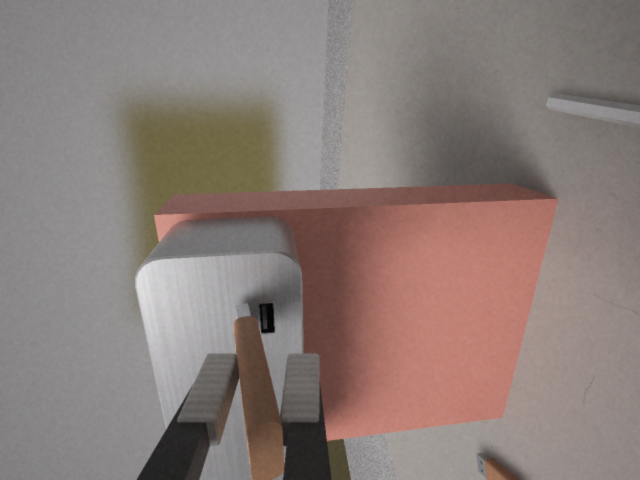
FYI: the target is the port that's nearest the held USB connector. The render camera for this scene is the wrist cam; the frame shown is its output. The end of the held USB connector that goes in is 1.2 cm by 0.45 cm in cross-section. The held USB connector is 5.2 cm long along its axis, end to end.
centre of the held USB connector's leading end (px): (243, 318)
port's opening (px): (267, 318)
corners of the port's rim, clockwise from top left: (258, 303), (273, 302), (275, 332), (261, 333)
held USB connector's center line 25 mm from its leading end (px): (251, 366)
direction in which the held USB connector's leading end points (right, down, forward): [-0.29, -0.34, 0.89]
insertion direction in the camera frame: [-0.14, -0.36, 0.92]
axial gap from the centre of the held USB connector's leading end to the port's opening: 1.8 mm
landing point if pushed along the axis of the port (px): (243, 315)

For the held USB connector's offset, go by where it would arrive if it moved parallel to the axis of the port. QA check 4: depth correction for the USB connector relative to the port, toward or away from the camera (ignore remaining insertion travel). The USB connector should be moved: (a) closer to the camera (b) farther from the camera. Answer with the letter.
b

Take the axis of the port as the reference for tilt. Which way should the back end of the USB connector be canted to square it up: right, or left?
It should be canted left.

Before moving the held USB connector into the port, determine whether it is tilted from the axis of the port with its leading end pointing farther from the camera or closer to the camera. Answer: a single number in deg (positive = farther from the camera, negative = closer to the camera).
+1

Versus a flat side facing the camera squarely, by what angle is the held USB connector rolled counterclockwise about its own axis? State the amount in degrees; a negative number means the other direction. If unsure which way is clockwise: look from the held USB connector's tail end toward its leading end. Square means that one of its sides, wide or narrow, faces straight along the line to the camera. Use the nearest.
-4
